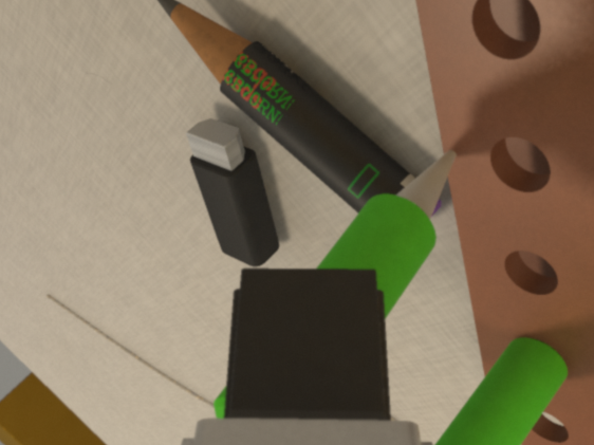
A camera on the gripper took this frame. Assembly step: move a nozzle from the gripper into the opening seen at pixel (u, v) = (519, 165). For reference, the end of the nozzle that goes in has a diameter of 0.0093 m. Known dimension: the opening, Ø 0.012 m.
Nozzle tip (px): (451, 154)
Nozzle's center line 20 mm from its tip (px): (404, 219)
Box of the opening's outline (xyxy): [490, 137, 550, 192]
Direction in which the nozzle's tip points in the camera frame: [0.54, -0.72, 0.44]
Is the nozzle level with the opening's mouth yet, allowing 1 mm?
Yes
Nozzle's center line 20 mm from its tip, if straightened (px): (394, 216)
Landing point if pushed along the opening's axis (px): (452, 153)
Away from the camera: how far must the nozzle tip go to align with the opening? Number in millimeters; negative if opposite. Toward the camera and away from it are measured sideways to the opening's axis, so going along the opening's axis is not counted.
-9
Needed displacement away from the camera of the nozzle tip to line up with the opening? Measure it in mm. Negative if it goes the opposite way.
-9
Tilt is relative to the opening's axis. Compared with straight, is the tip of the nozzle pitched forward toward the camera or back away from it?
The tip is pitched back away from the camera.
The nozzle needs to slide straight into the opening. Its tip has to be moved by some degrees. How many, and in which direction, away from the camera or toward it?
3 degrees, toward the camera.
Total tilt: 6°
